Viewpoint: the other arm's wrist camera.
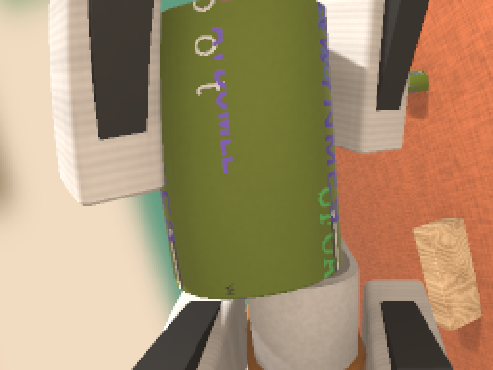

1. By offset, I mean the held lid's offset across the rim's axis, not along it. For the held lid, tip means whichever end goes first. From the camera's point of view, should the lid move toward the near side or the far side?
Toward the far side.
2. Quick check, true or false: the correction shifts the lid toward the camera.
False
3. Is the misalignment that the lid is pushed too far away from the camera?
No
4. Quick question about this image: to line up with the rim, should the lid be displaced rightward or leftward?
It should be displaced rightward.
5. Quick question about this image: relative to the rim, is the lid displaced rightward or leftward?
It's displaced leftward.
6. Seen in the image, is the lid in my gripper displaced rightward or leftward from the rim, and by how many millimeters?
Leftward, 6.3 mm
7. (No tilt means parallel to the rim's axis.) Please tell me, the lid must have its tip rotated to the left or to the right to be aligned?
To the left.
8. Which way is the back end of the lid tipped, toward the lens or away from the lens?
Away from the lens
